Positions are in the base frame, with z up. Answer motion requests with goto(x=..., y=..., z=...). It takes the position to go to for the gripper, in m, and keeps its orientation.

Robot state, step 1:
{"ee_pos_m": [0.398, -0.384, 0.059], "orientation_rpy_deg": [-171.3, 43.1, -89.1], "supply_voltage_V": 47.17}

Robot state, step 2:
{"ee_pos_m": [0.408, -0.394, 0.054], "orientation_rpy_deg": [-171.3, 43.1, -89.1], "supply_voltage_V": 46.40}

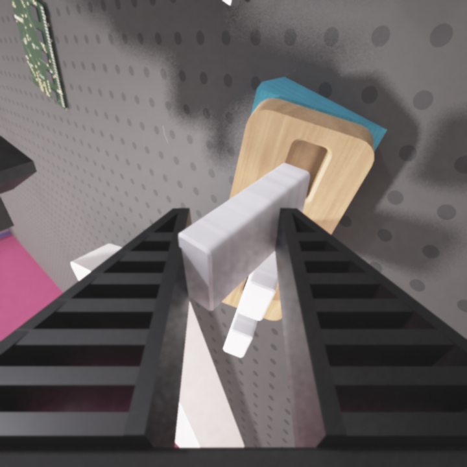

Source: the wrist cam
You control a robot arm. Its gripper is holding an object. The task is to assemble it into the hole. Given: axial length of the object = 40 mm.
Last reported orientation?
[-171.3, 43.1, -89.1]
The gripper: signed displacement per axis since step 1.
[0.010, -0.010, -0.005]
